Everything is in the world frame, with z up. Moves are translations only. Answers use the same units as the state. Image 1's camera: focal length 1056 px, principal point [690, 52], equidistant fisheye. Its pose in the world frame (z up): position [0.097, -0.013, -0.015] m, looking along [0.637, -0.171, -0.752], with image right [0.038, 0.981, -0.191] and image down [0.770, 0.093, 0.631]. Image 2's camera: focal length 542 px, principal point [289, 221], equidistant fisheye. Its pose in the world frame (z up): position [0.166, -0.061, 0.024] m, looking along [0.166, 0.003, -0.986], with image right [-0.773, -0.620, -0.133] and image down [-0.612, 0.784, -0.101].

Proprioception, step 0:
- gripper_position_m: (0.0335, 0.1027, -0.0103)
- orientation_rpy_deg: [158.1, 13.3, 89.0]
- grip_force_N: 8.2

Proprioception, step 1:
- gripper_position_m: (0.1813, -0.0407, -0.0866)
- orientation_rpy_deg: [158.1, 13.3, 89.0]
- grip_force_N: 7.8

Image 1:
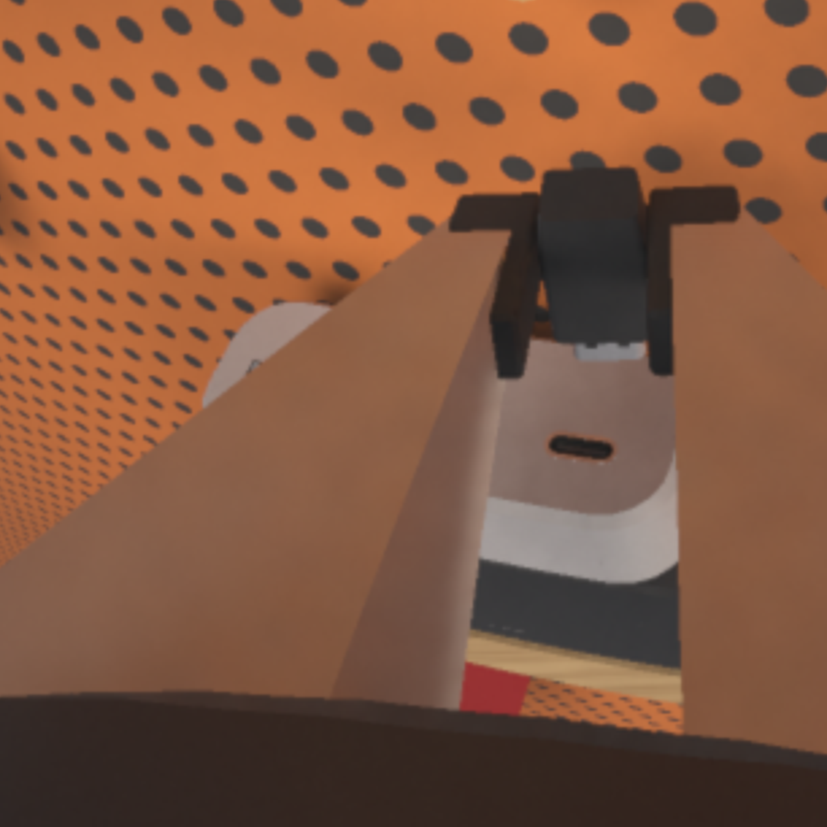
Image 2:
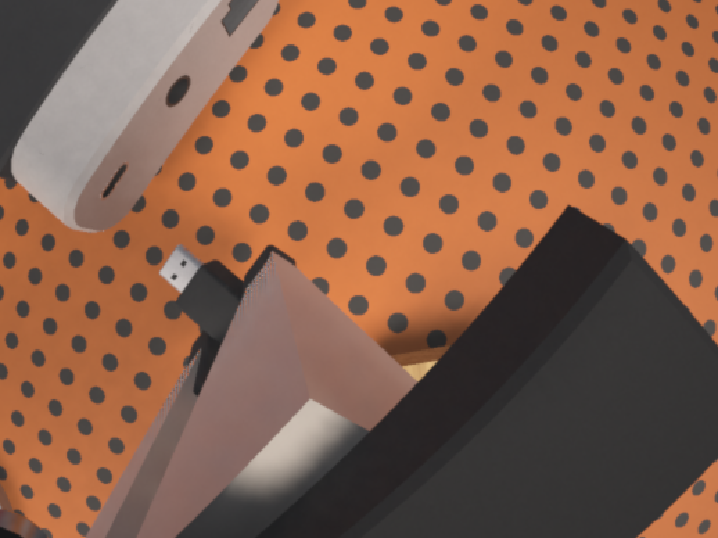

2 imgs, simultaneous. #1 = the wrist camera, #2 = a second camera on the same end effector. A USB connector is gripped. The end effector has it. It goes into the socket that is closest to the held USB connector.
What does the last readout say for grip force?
7.8 N
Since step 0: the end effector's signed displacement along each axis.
(0.1478, -0.1434, -0.0763)
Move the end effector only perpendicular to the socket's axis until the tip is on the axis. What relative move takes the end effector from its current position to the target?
(0.0003, -0.0060, 0.0030)
